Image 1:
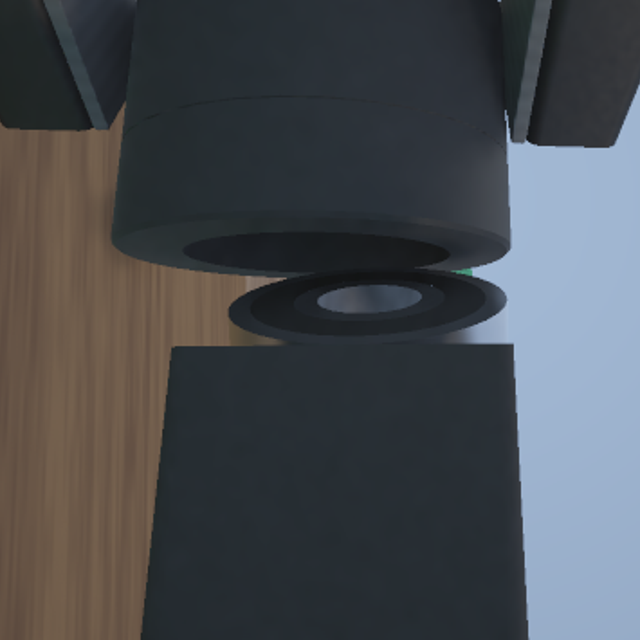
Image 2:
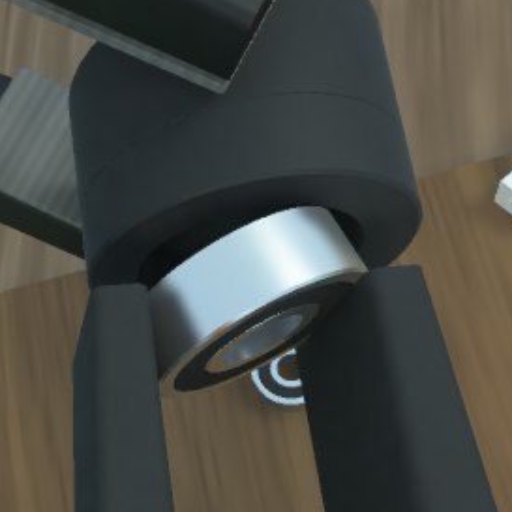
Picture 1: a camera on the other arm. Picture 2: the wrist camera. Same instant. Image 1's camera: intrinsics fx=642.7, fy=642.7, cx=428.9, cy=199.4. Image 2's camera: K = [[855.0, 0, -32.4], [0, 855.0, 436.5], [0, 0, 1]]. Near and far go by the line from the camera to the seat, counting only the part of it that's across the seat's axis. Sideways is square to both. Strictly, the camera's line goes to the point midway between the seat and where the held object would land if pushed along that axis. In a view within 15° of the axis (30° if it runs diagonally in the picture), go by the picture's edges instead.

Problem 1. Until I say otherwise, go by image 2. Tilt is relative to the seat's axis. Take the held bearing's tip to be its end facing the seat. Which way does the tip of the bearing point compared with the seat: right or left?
Left

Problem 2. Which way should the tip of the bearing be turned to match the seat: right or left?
Right

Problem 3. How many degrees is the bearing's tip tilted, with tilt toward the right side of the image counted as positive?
-20°

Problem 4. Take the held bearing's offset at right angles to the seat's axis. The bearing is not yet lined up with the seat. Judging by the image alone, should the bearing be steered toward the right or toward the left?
Toward the right

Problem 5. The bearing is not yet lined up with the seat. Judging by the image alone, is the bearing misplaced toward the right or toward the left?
Toward the left

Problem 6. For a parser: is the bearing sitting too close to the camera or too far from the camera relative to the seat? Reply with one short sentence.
It is too close to the camera.

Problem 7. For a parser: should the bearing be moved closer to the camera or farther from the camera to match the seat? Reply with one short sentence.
It should be moved farther from the camera.

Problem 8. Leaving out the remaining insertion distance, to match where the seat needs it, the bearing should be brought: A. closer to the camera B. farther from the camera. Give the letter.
B
